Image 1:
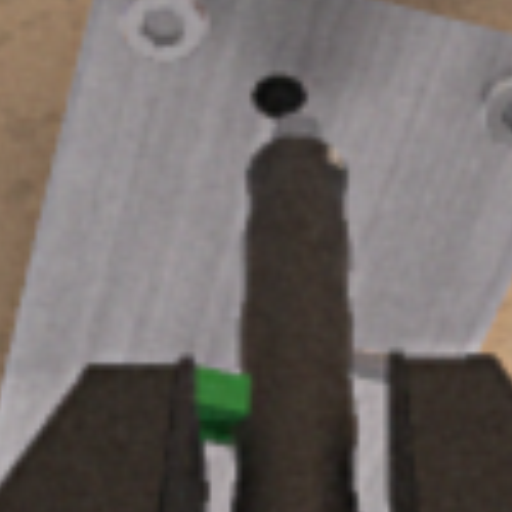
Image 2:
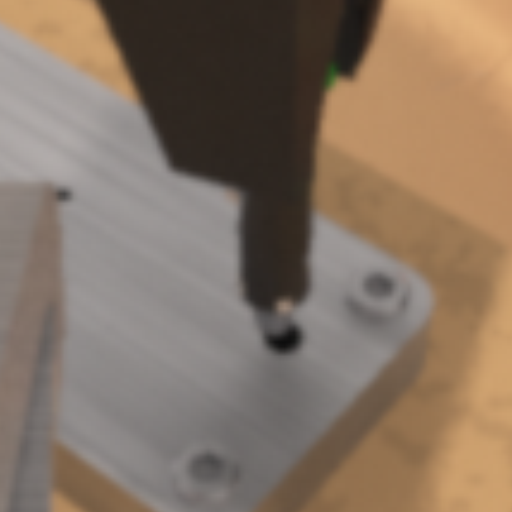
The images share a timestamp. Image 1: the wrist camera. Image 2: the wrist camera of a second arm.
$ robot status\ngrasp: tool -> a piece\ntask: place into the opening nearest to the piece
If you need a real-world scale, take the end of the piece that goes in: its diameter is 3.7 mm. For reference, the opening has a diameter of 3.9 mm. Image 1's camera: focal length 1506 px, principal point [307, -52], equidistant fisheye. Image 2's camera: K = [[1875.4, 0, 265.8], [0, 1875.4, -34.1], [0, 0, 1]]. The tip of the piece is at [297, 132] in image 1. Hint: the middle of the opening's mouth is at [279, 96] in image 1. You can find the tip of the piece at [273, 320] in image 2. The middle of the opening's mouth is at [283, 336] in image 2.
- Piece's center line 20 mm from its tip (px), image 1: [296, 307]
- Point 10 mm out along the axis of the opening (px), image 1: [276, 171]
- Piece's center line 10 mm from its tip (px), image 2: [274, 255]
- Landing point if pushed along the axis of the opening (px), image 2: [272, 345]
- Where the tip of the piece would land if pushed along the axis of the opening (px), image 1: [297, 104]
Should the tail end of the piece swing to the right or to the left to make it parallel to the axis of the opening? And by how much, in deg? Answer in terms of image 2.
0 degrees
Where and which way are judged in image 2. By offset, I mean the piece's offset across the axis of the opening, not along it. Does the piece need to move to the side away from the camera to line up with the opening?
Yes
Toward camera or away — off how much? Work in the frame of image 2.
1.1 mm toward the camera.
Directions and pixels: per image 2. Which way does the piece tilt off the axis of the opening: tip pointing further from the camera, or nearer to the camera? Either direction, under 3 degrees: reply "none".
none
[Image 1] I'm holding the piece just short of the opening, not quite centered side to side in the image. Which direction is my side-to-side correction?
Leftward.
